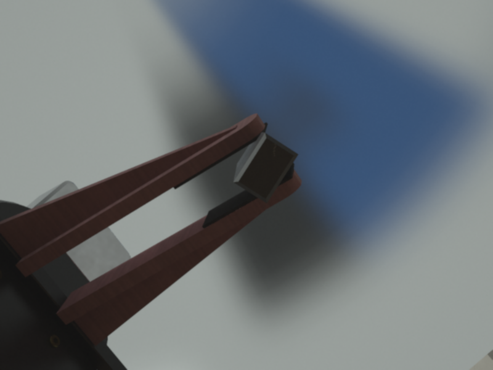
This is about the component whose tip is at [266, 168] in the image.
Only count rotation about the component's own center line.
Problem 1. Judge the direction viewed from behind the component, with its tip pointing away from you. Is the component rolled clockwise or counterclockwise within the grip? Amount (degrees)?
23° clockwise

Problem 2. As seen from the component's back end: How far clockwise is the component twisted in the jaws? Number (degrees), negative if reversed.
+23

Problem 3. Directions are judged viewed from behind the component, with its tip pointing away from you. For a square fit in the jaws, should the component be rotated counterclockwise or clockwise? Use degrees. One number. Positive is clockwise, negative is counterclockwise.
-23
